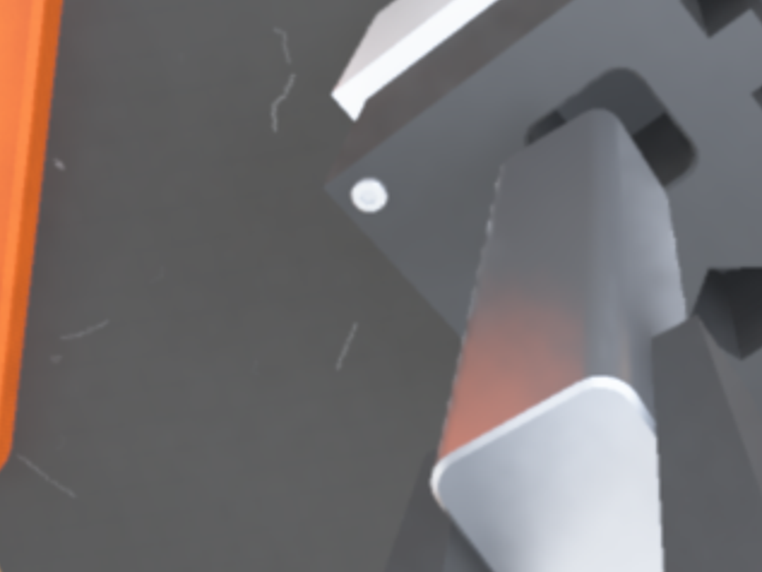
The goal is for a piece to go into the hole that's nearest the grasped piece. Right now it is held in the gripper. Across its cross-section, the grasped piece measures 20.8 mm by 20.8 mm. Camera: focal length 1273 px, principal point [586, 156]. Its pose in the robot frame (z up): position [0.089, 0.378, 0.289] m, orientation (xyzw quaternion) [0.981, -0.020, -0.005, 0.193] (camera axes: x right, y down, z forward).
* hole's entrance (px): [611, 150]
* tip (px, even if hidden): [583, 188]
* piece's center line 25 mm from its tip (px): [582, 250]
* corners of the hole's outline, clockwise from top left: [518, 138], [624, 61], [704, 161], [598, 234]
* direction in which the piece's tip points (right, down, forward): [0.01, -0.31, 0.95]
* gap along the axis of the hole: 10.6 mm
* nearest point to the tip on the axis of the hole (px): [612, 176]
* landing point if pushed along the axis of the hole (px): [583, 162]

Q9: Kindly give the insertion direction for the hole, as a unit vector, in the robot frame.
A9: [0.00, 0.00, -1.00]

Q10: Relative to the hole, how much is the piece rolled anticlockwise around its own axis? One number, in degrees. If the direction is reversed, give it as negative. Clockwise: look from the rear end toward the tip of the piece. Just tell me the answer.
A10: -6

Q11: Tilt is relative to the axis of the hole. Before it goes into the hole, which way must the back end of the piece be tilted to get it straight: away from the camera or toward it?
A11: The back end must be tilted 4° away from the camera.

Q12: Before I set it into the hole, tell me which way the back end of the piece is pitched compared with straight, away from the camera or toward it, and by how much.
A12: Toward the camera by 4°

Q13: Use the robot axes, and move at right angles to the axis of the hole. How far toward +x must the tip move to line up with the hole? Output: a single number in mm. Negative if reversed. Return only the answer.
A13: 4.5

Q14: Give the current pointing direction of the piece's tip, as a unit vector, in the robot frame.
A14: [0.00, -0.07, -1.00]

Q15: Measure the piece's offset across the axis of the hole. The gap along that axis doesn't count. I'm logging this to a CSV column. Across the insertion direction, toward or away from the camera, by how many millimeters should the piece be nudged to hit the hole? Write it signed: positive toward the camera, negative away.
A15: 2.0

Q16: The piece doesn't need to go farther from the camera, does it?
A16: No, it doesn't.

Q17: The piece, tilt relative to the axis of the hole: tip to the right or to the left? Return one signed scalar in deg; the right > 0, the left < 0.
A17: 0
